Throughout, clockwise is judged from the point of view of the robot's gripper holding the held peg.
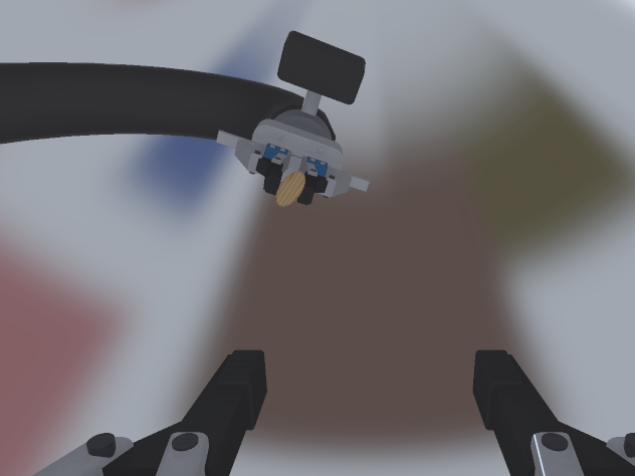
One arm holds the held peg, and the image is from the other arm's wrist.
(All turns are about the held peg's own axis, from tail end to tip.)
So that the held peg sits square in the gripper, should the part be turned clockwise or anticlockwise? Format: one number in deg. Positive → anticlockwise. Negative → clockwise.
-19
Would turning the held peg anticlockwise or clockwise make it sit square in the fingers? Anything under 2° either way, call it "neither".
Clockwise
